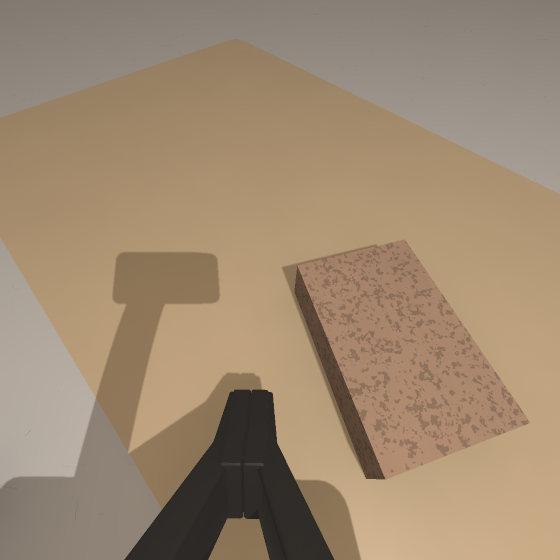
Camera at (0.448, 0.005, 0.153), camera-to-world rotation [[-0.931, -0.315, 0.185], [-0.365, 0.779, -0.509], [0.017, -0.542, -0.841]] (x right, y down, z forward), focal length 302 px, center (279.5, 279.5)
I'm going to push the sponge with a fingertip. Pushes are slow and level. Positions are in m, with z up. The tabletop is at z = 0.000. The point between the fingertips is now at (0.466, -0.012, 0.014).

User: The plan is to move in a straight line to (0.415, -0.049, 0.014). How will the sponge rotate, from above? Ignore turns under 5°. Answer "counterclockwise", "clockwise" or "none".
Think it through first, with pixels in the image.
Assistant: The push goes from (251, 413) to (384, 375).
In the image, it goes mostly right.
The center of mass is at (387, 343).
The push's line passes below the center of mass.
Pushing right, below the center of mass, turns it counterclockwise.
Answer: counterclockwise

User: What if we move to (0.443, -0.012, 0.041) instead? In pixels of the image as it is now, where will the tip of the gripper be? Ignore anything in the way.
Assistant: (307, 426)
